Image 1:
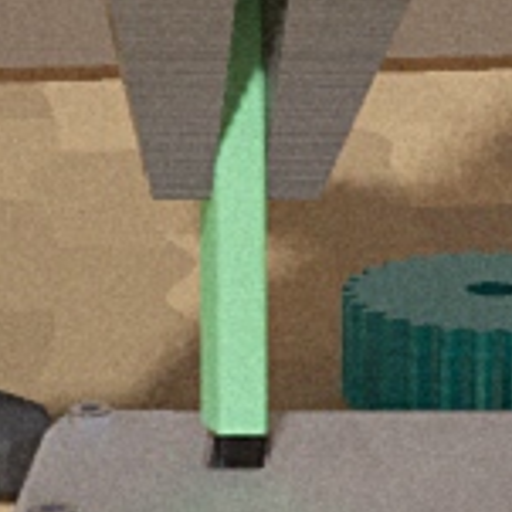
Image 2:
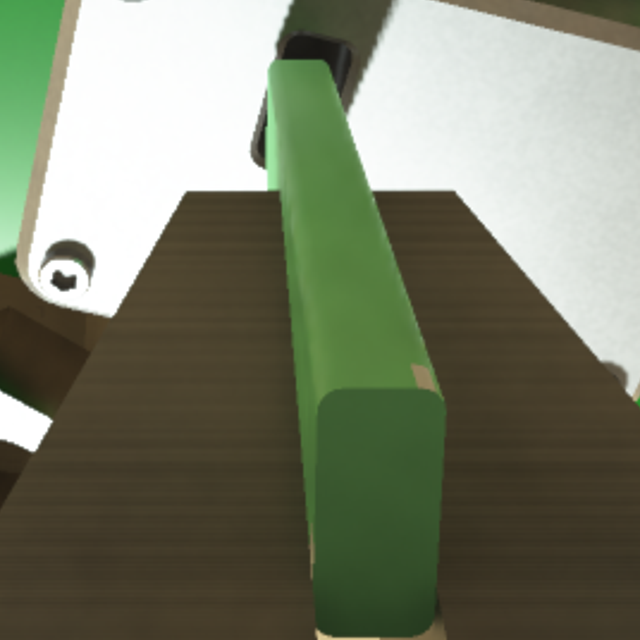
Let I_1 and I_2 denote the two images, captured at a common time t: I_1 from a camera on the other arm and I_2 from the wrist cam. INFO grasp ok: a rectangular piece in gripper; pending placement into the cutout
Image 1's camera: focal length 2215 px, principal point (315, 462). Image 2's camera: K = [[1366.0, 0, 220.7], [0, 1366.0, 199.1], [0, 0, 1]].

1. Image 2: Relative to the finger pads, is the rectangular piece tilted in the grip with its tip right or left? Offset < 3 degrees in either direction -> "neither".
neither
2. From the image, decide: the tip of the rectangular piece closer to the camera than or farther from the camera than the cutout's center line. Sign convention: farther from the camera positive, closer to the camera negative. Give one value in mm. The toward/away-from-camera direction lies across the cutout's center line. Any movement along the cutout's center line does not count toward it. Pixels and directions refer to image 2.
0.7
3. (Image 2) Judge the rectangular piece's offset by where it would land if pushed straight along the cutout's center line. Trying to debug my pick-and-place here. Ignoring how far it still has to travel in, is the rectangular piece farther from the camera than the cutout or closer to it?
Farther
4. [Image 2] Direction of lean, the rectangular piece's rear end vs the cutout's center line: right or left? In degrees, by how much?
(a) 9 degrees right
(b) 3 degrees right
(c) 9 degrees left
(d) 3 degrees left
b
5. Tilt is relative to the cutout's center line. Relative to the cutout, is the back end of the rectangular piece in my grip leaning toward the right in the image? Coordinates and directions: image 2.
Yes
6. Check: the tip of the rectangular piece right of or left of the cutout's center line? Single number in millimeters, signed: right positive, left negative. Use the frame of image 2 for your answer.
-0.6
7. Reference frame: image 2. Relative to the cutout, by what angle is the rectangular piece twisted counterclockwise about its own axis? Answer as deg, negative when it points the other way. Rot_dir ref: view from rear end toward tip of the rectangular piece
14
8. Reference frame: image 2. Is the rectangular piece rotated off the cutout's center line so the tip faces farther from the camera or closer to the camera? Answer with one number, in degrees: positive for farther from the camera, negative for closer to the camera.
11
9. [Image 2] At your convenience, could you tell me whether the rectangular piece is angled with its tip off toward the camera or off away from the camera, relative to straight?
Away
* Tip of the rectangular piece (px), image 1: (233, 426)
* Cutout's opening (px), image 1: (238, 447)
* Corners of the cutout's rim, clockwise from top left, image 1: (214, 428), (267, 428), (262, 467), (206, 467)
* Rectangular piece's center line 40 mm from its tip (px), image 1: (230, 74)
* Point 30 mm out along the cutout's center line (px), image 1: (233, 193)
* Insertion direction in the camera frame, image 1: [0.01, 0.94, 0.34]
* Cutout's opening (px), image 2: (303, 106)
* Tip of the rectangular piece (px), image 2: (297, 127)
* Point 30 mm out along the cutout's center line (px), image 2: (306, 281)
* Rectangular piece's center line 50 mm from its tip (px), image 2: (344, 354)
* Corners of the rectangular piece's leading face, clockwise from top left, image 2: (267, 59), (330, 59), (326, 193), (266, 193)
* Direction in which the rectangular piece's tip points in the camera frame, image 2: [0.00, -0.31, 0.95]
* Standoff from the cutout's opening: 2.9 mm
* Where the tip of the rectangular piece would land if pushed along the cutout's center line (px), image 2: (297, 113)
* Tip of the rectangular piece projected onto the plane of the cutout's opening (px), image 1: (234, 450)
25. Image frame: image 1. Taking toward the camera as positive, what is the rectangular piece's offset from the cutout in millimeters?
0.8 mm
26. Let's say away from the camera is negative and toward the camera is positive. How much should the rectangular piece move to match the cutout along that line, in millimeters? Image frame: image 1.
-0.8 mm
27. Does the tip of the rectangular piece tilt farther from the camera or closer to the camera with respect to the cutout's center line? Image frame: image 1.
Closer
